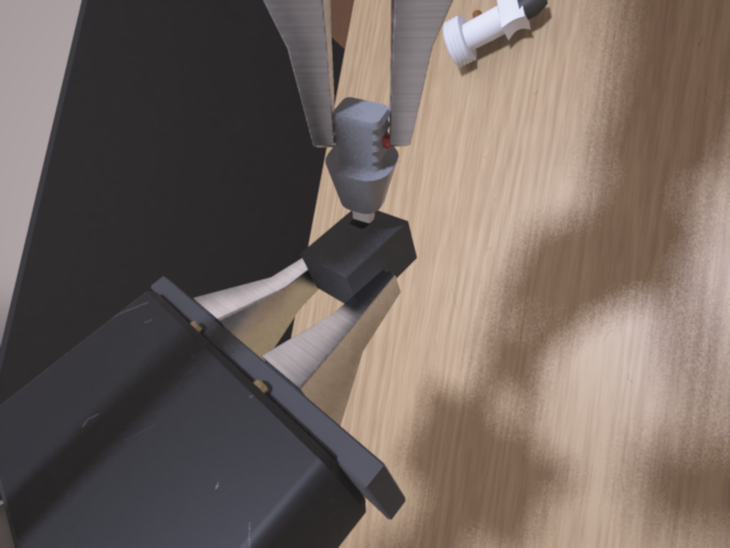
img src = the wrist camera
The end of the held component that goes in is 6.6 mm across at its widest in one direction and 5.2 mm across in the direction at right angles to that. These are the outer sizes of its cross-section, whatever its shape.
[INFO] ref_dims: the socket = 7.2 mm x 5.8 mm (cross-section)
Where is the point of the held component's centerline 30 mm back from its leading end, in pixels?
x=361, y=131
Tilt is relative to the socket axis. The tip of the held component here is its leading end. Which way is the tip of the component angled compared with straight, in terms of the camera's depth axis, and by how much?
Away from the camera, 11°
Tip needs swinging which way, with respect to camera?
Toward the camera.
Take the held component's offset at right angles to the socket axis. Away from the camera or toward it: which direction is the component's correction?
Away from the camera.
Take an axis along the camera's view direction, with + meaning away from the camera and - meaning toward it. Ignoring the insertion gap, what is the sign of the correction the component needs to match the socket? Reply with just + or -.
+
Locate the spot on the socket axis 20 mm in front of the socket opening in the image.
x=341, y=168
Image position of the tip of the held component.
x=363, y=217
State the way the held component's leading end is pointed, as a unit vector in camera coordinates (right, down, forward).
[0.02, 0.61, 0.79]
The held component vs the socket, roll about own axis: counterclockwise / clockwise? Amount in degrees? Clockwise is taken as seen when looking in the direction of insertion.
counterclockwise, 19°
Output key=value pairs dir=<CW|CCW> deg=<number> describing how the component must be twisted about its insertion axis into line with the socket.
dir=CW deg=19
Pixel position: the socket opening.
x=360, y=222
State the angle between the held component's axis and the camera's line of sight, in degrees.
45°
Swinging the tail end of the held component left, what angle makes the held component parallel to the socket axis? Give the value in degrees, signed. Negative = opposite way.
12
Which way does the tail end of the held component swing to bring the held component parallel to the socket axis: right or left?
left
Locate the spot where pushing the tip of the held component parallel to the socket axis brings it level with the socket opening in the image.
x=366, y=226
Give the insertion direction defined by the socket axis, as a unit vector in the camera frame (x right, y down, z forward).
[0.26, 0.69, 0.67]
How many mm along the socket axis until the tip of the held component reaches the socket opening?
3.9 mm
